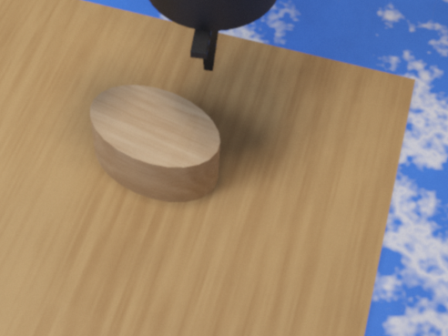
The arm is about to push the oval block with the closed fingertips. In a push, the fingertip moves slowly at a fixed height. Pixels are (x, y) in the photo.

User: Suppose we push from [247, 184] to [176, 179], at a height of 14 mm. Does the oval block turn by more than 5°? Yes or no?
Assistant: Yes
